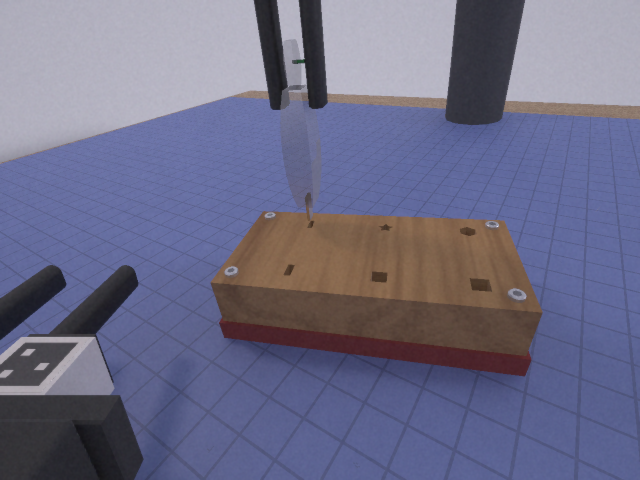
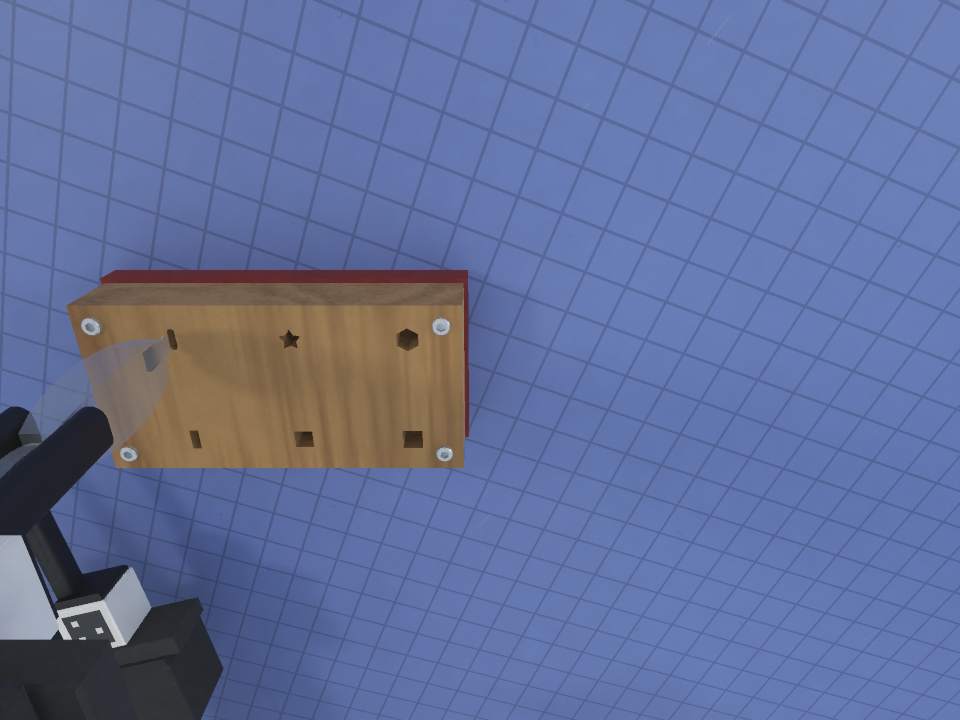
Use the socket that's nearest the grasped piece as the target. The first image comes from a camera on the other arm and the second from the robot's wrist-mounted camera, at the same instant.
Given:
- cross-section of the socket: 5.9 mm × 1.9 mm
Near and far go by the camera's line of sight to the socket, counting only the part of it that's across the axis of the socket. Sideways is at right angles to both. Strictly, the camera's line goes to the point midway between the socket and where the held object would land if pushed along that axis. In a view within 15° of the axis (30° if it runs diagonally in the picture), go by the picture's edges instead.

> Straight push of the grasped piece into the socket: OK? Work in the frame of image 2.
Yes. It's lined up and straight, so guide it straight in.
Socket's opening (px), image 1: (311, 224)
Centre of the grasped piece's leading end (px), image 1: (310, 217)
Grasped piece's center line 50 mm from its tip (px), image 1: (295, 88)
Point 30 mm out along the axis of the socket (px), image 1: (303, 155)
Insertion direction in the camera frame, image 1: [0.08, 0.83, 0.55]
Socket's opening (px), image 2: (172, 339)
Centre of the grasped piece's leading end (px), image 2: (166, 344)
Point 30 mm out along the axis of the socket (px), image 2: (111, 394)
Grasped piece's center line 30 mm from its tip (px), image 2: (103, 401)
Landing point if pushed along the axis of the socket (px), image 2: (172, 339)
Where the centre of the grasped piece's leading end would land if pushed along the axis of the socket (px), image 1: (311, 224)
